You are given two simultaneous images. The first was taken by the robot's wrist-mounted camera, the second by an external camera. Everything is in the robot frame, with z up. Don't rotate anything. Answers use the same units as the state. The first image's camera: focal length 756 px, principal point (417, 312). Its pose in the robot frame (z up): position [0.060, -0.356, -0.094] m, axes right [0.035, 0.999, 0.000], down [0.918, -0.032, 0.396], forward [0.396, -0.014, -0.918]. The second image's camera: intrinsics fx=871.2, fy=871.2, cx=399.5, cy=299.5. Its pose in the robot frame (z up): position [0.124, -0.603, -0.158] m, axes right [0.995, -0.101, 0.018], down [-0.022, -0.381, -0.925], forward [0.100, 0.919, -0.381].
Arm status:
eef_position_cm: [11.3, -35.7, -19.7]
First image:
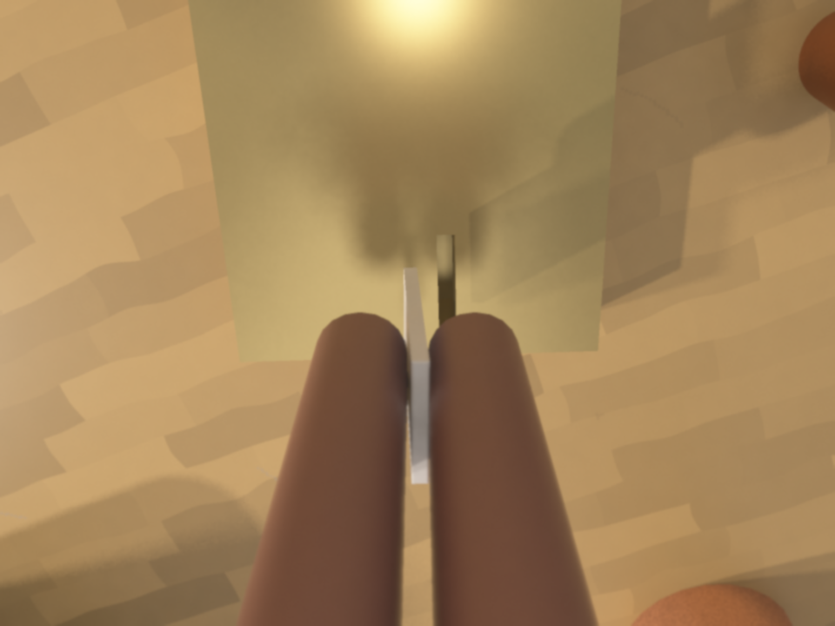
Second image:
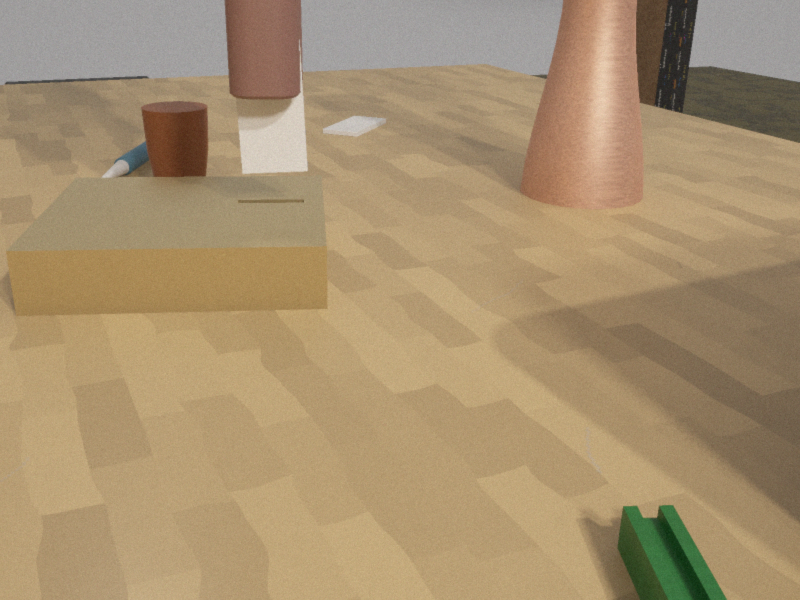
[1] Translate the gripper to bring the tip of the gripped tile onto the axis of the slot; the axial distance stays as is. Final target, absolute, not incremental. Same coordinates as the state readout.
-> [11.1, -35.0, -19.7]
